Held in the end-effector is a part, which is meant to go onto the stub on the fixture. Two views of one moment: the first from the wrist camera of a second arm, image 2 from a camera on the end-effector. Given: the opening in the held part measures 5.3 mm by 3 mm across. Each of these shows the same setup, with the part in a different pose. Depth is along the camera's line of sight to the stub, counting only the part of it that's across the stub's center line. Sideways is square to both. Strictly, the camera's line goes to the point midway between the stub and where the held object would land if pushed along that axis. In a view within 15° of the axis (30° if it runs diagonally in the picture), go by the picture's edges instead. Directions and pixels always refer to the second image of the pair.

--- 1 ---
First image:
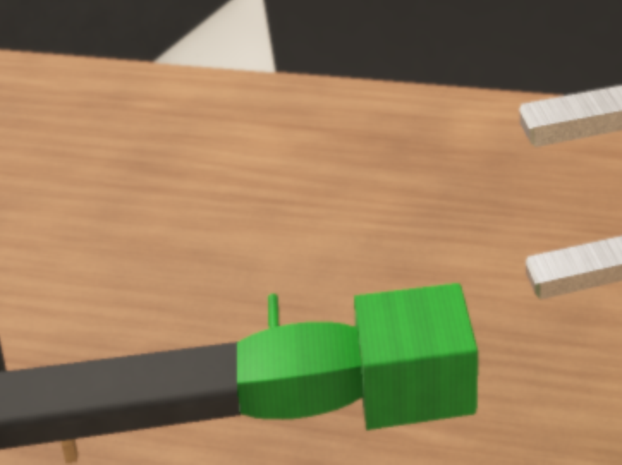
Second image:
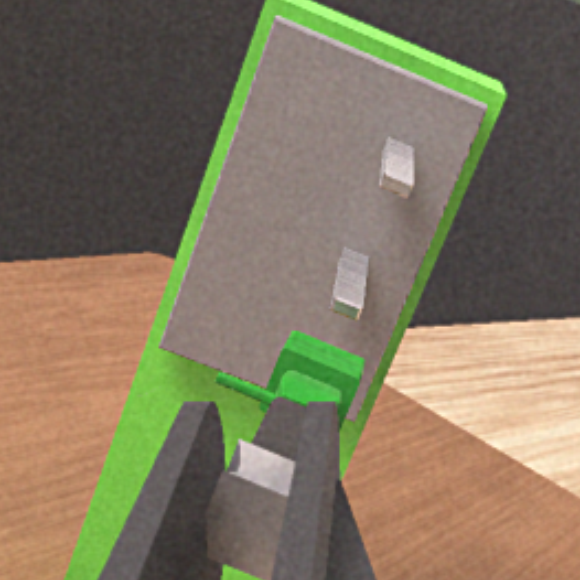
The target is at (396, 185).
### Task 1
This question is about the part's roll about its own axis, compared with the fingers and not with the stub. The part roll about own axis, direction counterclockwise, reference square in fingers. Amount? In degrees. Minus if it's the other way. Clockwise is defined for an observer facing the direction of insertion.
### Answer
-23.1
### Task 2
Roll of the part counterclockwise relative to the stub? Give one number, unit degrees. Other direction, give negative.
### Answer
-0.6
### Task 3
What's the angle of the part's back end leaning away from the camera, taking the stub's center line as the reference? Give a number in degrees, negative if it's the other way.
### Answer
-4.9
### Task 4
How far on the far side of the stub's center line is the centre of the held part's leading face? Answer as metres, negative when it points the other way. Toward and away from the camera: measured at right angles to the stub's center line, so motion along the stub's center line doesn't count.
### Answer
0.031

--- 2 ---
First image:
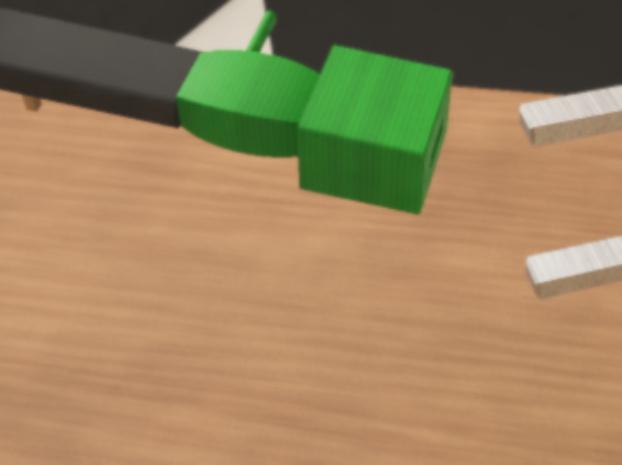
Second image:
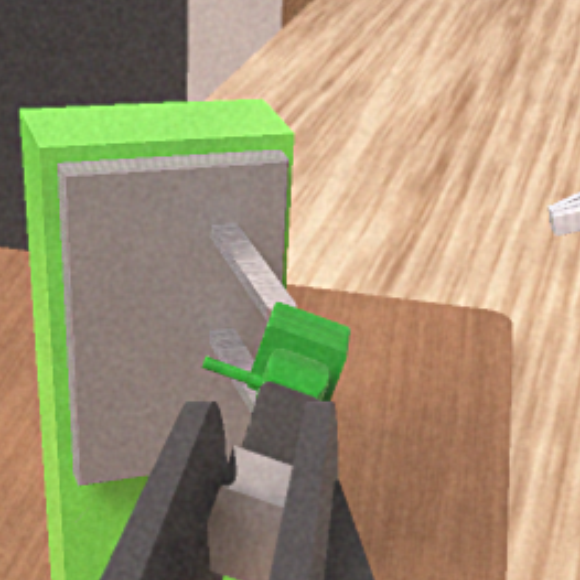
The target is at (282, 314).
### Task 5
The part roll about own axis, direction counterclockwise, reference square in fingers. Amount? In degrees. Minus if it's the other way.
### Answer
-21.0
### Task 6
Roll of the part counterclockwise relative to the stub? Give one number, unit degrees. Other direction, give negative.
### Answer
-17.5
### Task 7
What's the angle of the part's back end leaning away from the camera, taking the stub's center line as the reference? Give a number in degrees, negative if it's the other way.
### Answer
-23.3
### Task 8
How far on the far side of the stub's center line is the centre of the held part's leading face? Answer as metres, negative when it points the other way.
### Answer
0.000

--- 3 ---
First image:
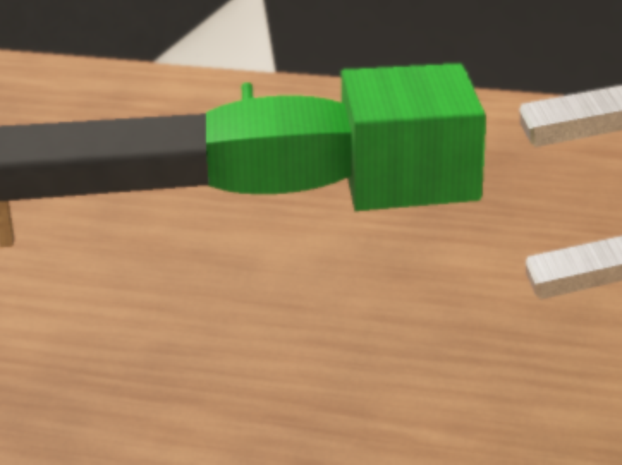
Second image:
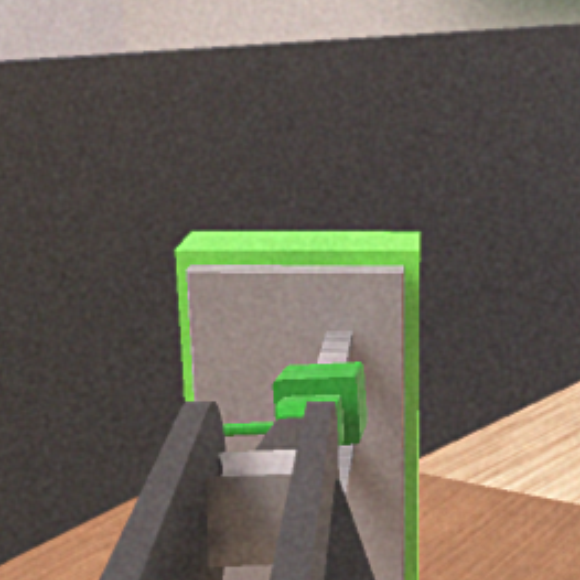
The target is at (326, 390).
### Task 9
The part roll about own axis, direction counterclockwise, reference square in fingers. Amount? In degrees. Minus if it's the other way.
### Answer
3.3
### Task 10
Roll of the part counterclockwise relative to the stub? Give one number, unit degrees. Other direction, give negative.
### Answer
3.5
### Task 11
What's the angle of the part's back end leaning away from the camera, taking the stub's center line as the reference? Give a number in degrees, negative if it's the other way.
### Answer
-5.8
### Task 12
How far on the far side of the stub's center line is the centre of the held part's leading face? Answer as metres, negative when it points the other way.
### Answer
-0.001

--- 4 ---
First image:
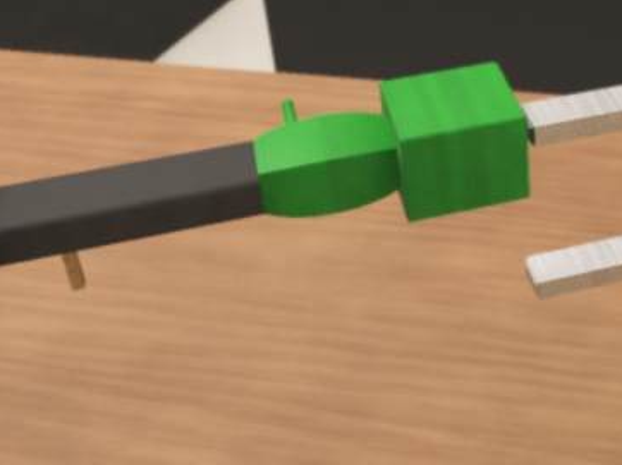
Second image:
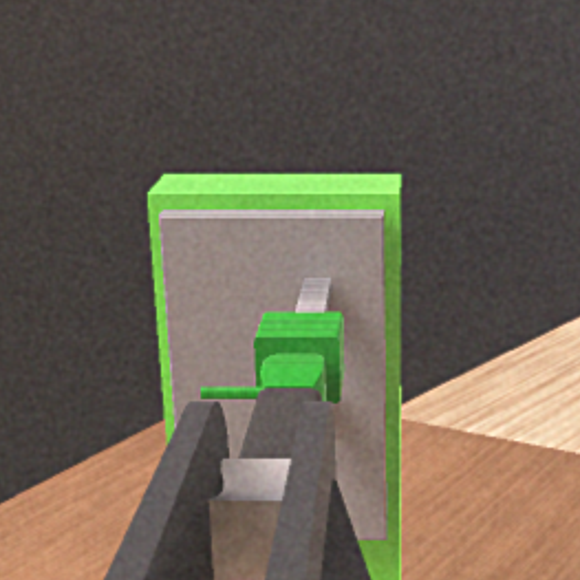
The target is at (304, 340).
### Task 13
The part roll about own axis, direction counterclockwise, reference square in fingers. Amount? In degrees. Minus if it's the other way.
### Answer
0.0
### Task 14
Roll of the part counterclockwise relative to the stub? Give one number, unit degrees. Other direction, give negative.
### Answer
0.0
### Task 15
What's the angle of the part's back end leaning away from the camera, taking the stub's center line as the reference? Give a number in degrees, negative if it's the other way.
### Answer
0.0
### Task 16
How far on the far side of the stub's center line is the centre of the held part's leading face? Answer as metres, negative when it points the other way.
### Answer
0.000

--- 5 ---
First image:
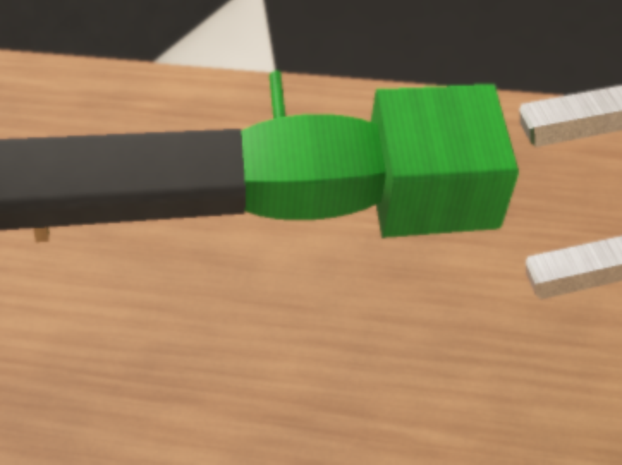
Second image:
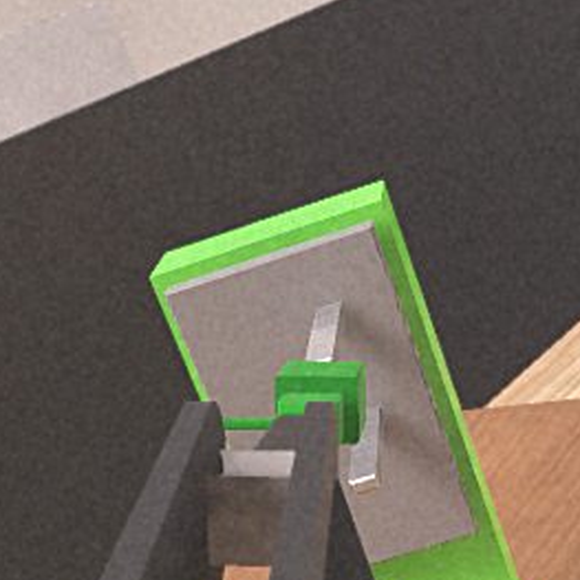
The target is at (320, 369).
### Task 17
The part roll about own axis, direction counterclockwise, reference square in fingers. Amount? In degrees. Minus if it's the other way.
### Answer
-0.2
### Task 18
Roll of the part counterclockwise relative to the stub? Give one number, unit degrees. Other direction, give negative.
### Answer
-18.4
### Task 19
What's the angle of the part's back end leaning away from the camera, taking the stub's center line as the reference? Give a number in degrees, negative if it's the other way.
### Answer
-7.8
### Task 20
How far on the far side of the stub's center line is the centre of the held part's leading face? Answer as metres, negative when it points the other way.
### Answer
0.003
